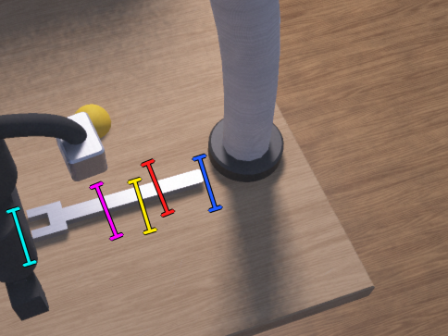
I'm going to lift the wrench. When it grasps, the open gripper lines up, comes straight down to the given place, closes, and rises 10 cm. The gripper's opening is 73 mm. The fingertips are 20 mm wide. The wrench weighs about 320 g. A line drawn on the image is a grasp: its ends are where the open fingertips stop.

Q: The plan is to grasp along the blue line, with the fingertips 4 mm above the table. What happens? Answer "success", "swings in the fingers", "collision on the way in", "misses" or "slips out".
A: swings in the fingers
